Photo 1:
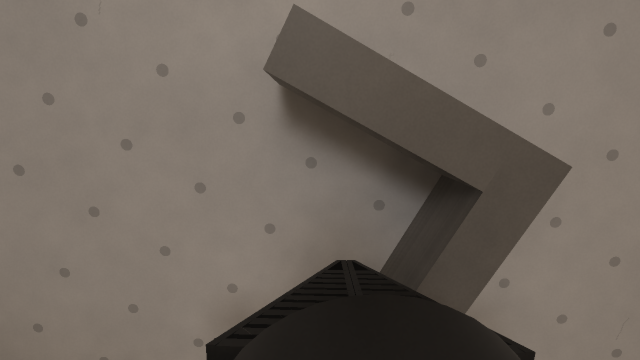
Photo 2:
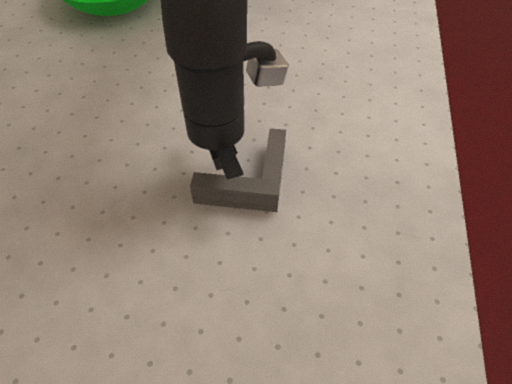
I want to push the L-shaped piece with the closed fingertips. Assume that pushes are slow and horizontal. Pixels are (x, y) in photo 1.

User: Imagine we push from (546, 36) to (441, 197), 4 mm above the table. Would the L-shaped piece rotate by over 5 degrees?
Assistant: Yes
